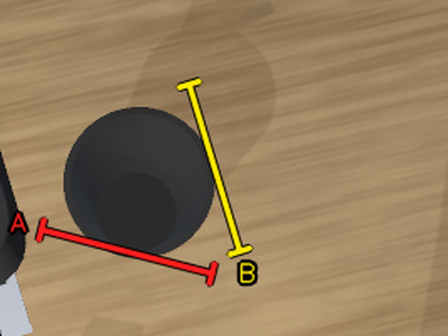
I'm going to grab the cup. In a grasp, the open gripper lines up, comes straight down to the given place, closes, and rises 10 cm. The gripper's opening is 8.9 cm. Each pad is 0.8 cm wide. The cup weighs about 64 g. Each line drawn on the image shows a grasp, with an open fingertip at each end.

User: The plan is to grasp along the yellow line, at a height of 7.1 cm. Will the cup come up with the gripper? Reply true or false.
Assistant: false
